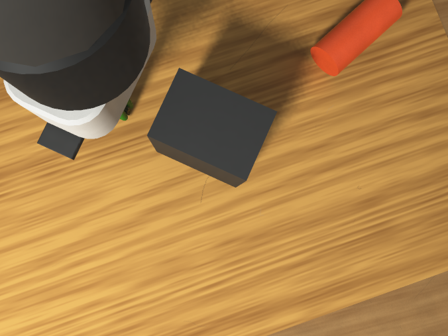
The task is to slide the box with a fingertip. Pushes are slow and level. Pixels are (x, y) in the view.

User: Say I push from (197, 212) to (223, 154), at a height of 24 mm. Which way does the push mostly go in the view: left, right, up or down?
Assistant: up

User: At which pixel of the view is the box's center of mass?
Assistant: (210, 133)

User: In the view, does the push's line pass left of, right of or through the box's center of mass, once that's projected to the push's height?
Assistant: Right of it

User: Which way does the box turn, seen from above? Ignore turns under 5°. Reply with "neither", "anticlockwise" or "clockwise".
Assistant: anticlockwise
